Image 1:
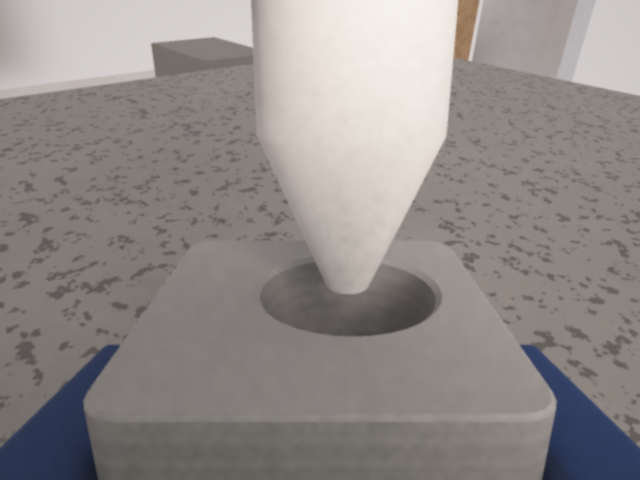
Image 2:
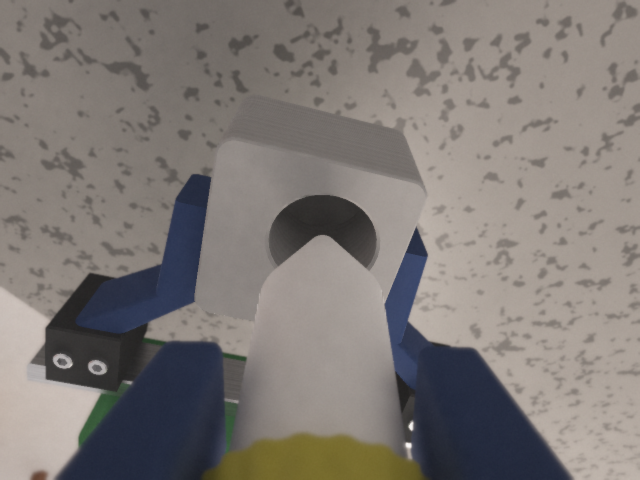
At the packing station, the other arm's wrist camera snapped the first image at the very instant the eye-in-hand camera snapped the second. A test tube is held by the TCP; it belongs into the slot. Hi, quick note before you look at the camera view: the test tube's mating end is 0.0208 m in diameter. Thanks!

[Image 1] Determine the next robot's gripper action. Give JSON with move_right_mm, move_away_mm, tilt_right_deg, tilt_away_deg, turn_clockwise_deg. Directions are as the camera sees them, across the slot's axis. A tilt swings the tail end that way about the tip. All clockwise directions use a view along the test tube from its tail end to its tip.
{"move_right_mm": 0.0, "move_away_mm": 0.0, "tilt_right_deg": 0, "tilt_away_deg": 0, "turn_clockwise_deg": 0}
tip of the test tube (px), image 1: (347, 284)
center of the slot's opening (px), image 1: (347, 288)
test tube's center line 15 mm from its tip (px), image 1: (349, 165)
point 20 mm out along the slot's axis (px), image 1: (350, 123)
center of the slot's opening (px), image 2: (322, 245)
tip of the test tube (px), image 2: (322, 246)
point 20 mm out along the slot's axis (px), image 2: (321, 309)
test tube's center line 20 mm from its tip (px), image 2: (321, 311)
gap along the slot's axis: 0.4 mm
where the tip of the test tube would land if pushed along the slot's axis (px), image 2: (322, 245)
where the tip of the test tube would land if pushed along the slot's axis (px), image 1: (347, 288)
